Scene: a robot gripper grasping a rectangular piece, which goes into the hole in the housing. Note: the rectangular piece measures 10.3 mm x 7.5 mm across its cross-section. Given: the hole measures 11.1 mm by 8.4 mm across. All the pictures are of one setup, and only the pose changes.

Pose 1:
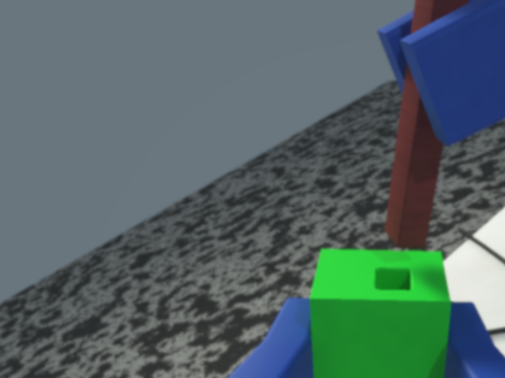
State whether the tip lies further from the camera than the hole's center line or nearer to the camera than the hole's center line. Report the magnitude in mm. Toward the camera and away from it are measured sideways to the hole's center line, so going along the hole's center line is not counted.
10.3 mm further
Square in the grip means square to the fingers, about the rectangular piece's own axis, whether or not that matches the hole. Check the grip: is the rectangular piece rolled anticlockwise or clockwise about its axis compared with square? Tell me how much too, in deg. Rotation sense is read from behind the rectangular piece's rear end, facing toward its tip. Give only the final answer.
6° anticlockwise
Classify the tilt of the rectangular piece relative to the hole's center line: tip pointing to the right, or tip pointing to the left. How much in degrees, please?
6° left
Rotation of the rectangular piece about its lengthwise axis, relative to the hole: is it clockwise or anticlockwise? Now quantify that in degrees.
20° anticlockwise
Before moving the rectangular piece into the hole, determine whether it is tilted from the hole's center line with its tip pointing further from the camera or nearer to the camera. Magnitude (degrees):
0°
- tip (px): (404, 240)
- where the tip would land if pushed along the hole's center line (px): (403, 260)

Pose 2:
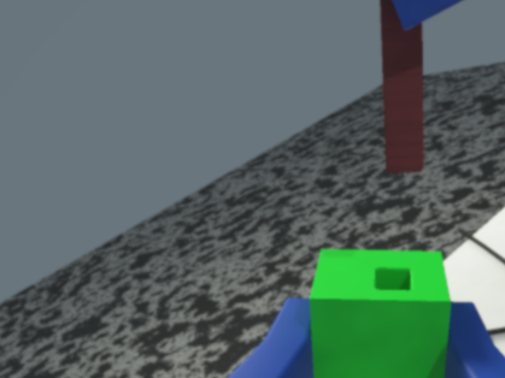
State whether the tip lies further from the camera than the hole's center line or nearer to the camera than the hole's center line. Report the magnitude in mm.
5.0 mm nearer
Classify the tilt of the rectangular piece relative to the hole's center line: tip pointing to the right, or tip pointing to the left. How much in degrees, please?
4° right
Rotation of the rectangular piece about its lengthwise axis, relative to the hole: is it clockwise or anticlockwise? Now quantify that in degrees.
0°
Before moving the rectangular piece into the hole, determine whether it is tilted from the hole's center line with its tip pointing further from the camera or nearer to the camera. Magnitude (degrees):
6° nearer
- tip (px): (404, 168)
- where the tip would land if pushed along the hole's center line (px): (399, 288)

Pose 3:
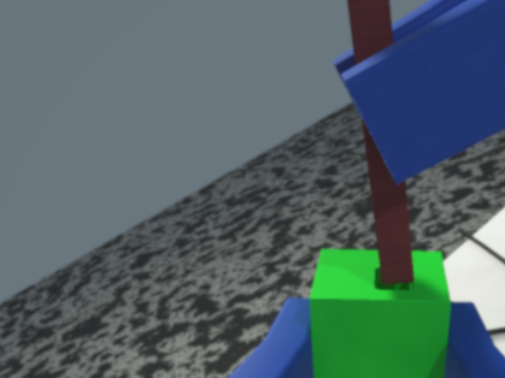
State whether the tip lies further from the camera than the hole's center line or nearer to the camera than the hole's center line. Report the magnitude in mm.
1.6 mm nearer
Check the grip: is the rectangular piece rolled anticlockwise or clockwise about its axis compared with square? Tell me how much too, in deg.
9° clockwise
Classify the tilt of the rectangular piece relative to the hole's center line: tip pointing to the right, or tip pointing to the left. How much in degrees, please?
7° right
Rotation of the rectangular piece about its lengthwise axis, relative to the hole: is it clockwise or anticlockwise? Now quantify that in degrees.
0°
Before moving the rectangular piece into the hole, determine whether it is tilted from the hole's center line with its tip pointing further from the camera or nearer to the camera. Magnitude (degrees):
0°
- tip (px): (398, 275)
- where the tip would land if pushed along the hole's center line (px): (397, 281)

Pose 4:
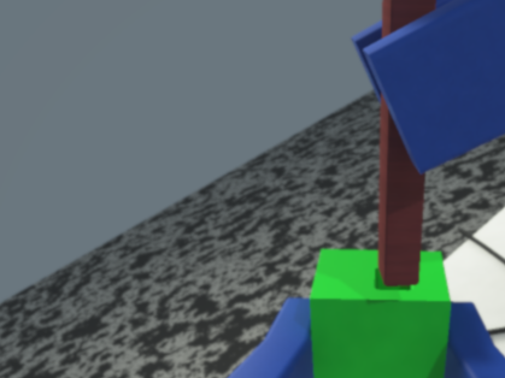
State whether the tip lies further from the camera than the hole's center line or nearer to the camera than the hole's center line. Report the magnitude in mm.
11.0 mm nearer
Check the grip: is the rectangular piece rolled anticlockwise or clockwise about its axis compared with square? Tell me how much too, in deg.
0°
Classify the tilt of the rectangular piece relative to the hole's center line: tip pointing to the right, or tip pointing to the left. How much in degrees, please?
0°
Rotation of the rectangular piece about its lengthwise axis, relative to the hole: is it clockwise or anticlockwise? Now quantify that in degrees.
9° anticlockwise
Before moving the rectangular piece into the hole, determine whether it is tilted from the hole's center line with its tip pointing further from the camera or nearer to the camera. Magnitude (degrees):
0°
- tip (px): (397, 276)
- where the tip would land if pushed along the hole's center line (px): (396, 300)

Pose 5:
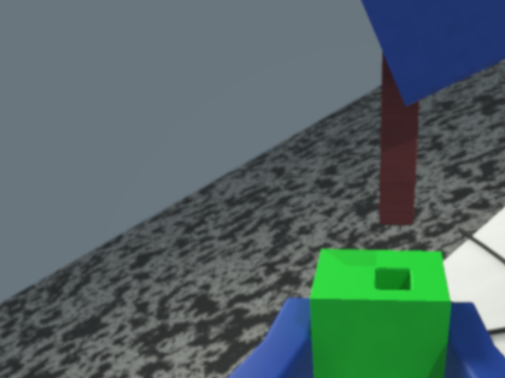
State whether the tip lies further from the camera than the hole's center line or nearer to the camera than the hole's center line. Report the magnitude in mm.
0.0 mm
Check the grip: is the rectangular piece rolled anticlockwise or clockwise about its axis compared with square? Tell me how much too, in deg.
0°
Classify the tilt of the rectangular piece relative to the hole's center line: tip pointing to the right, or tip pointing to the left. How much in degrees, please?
0°
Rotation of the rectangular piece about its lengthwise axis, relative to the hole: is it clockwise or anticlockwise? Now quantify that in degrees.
0°
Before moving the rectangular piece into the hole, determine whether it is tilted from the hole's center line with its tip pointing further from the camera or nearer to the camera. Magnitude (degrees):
0°
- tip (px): (395, 218)
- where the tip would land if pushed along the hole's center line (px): (393, 278)

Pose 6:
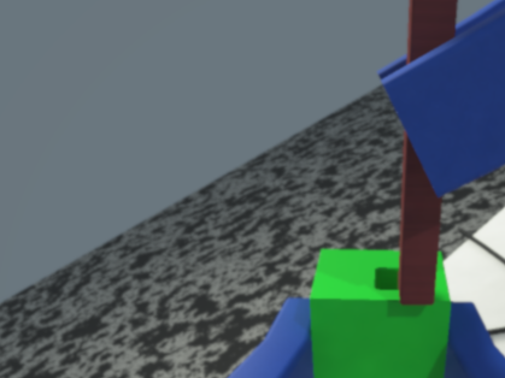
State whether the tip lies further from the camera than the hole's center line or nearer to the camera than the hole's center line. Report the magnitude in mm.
9.7 mm nearer
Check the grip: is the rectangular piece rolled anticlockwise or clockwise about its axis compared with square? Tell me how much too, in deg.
2° clockwise
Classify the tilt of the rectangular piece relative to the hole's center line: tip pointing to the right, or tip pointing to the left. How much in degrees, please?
0°
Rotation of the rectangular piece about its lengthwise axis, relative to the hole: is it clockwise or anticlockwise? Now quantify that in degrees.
1° anticlockwise
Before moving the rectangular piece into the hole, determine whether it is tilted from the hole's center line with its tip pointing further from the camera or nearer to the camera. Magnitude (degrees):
0°
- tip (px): (415, 295)
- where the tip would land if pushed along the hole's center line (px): (415, 298)
